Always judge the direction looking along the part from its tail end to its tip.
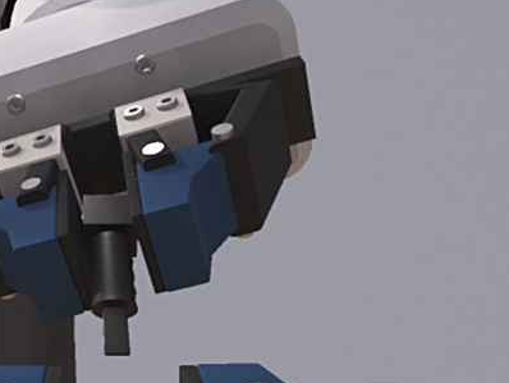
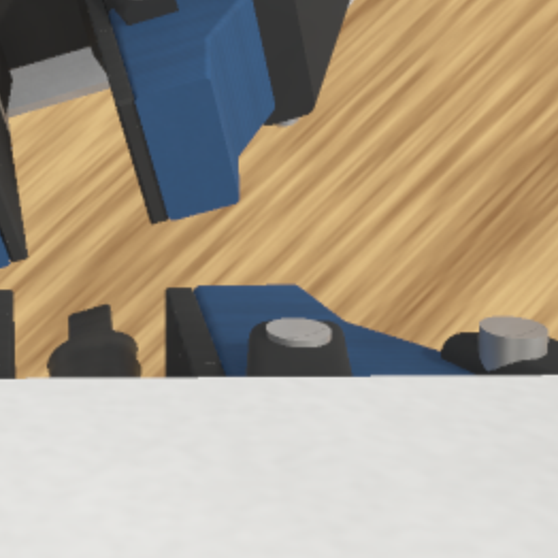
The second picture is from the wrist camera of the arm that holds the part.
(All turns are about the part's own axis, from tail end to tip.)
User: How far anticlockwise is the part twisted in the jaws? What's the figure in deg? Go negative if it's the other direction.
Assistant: 17
